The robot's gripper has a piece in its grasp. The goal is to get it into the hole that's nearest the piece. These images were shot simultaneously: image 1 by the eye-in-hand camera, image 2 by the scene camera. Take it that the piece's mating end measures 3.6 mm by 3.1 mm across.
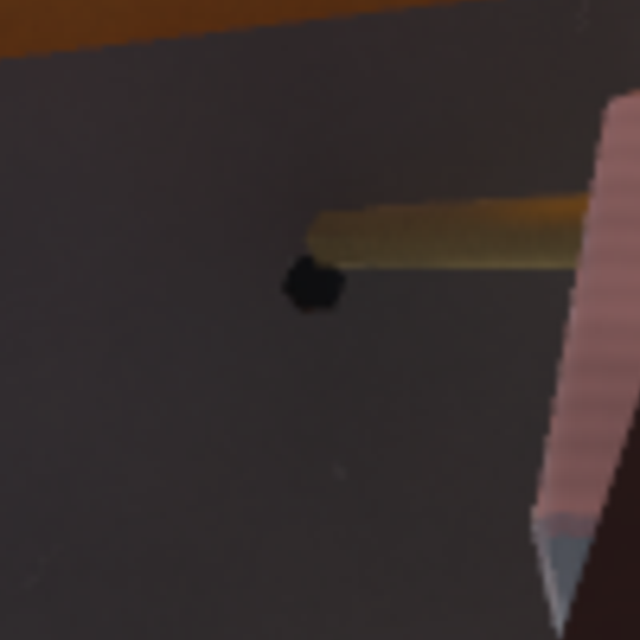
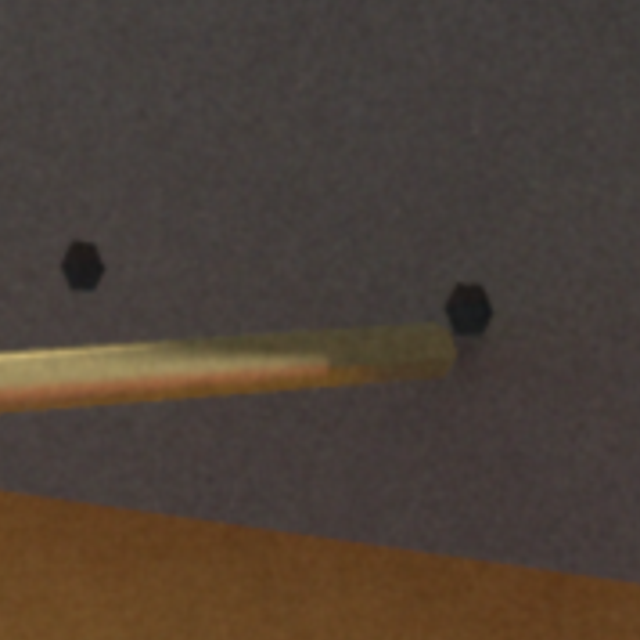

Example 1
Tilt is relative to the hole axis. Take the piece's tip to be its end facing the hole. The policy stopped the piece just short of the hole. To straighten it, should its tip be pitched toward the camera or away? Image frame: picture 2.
Its tip should be pitched away from the camera.
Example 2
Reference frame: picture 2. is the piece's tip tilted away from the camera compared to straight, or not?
no
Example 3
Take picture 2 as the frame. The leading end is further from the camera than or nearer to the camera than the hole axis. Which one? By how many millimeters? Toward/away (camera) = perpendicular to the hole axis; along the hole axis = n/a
2 mm further
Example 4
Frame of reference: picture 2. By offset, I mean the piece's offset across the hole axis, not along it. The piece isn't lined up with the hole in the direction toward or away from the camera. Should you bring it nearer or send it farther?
Nearer
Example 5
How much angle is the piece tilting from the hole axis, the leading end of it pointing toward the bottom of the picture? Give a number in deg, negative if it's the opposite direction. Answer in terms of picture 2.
3
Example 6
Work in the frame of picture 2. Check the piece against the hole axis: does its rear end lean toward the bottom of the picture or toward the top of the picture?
up
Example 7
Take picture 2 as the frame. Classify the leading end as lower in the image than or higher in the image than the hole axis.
lower
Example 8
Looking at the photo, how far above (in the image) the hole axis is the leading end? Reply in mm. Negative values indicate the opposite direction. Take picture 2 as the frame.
-2
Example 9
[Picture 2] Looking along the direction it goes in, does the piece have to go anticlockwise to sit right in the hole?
Yes
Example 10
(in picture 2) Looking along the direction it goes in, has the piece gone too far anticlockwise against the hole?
No
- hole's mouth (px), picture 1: (314, 283)
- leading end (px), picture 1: (332, 238)
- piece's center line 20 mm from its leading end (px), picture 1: (440, 235)
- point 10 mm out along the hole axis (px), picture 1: (304, 296)
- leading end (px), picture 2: (442, 349)
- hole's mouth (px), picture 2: (469, 310)
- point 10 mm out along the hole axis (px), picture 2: (378, 323)
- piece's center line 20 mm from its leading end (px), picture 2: (176, 369)
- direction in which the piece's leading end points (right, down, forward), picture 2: [0.77, -0.08, 0.63]
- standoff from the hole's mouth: 1 mm
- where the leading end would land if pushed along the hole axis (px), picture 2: (448, 348)
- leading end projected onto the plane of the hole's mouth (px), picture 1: (333, 238)
